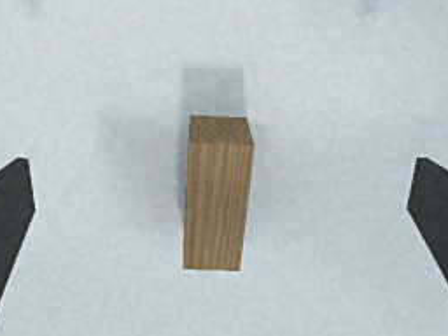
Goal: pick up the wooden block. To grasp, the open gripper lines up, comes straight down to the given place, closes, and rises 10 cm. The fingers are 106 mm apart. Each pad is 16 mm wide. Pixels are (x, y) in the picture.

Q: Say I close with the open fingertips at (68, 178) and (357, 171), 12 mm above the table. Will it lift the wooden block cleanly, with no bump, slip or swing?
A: Yes.
